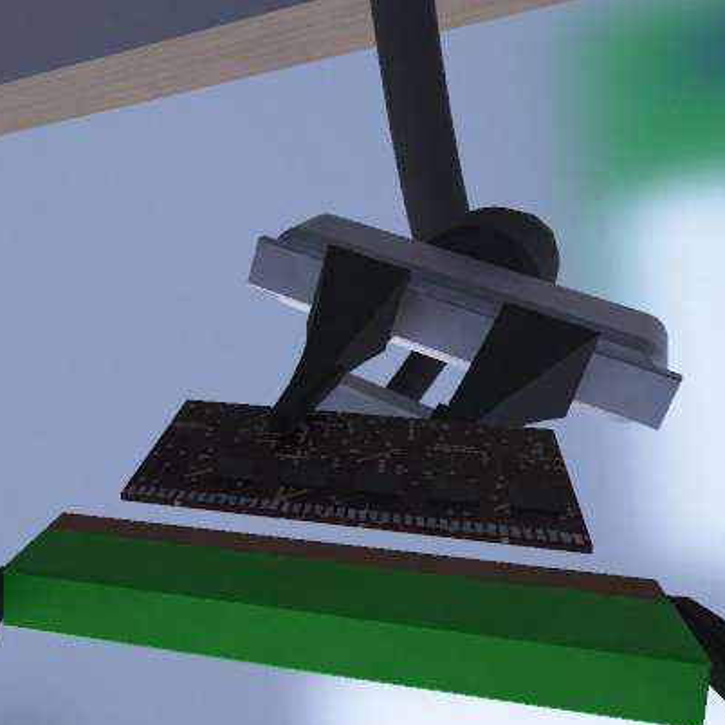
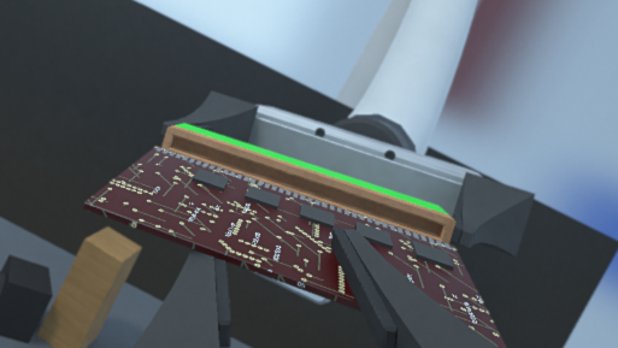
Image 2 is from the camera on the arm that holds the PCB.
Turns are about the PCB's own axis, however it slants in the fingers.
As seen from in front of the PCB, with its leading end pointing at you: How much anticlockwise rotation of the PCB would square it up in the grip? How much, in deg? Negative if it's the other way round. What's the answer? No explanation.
-14
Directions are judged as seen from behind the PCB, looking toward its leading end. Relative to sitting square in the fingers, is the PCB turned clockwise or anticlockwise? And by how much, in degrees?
clockwise, 14°
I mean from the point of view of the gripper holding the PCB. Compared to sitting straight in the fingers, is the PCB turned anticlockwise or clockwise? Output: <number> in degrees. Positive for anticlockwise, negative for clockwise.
-14
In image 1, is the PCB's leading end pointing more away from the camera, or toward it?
toward
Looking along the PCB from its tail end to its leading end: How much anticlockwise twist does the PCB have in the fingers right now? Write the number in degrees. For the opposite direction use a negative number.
-14
